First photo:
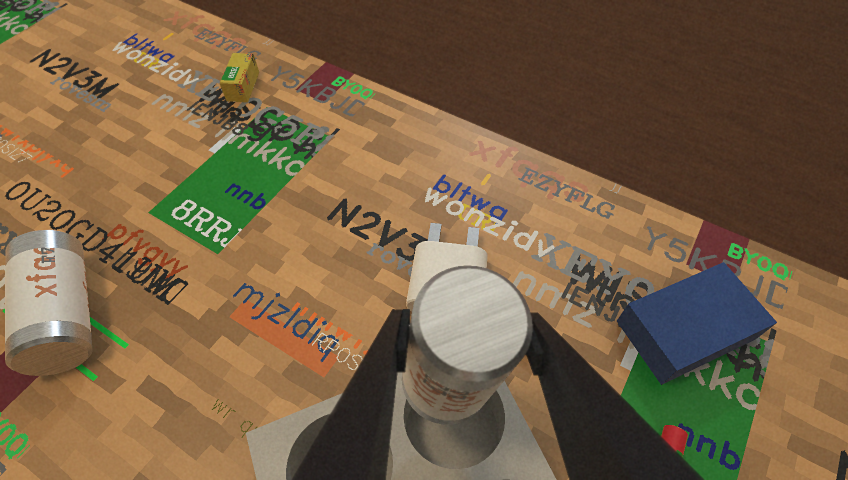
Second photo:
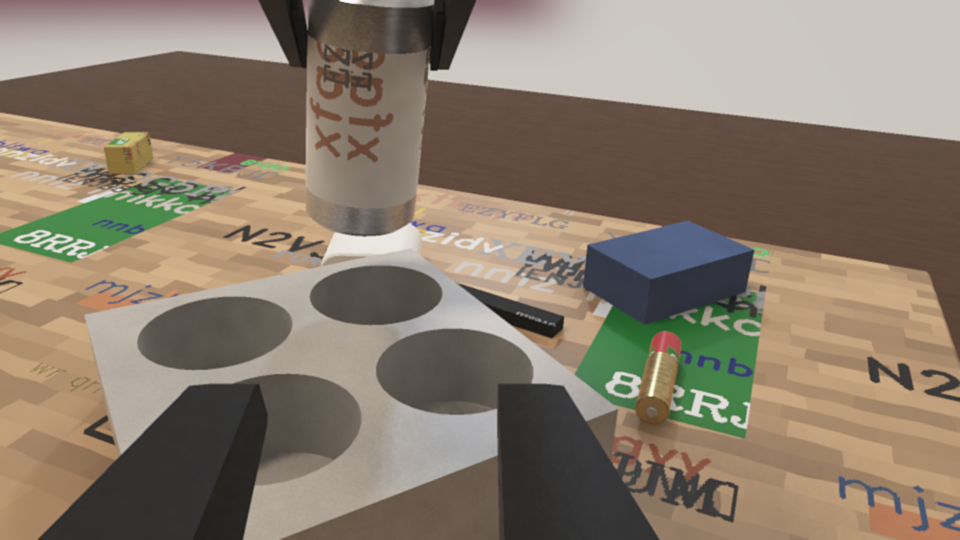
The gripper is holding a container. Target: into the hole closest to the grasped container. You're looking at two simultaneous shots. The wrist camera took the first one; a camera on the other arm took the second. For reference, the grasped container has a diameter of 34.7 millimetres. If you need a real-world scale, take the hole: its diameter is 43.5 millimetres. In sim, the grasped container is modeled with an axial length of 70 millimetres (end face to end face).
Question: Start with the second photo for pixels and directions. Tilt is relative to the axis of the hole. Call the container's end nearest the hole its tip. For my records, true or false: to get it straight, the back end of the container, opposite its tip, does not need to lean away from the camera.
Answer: False
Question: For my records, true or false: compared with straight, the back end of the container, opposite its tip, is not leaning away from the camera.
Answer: True
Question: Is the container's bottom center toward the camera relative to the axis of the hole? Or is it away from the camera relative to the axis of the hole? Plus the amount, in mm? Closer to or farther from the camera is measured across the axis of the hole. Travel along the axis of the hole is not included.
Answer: Away, 6.7 mm
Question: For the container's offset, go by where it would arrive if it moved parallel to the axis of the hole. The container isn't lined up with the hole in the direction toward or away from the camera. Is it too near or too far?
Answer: Too far
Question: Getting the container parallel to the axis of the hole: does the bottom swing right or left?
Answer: Right
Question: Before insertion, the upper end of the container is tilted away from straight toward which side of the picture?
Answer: Right
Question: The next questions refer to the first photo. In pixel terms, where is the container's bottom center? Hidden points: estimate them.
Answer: (445, 379)
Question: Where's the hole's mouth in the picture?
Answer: (454, 414)
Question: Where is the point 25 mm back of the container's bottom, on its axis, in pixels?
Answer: (453, 362)
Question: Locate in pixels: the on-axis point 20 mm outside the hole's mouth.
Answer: (456, 400)
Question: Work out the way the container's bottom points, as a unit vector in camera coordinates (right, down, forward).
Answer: [-0.08, 0.48, 0.87]
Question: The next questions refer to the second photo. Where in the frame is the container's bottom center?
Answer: (360, 214)
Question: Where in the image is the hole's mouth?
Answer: (376, 292)
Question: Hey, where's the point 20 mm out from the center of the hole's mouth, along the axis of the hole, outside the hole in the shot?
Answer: (375, 236)
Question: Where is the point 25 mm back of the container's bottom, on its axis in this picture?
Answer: (364, 141)
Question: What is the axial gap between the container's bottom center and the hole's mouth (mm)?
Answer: 25.1 mm
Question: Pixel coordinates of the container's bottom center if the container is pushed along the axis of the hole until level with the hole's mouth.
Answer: (363, 284)
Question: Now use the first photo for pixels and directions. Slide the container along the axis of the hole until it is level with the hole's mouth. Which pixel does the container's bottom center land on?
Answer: (443, 399)
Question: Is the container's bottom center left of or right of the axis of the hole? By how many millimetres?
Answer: Left, 5.3 mm
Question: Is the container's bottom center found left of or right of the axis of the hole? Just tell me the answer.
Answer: Left
